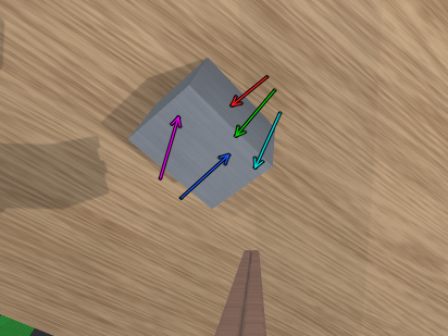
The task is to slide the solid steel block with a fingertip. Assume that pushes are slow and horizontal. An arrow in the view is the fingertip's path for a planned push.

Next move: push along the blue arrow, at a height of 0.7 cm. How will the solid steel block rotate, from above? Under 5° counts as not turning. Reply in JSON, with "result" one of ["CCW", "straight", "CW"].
{"result": "CCW"}
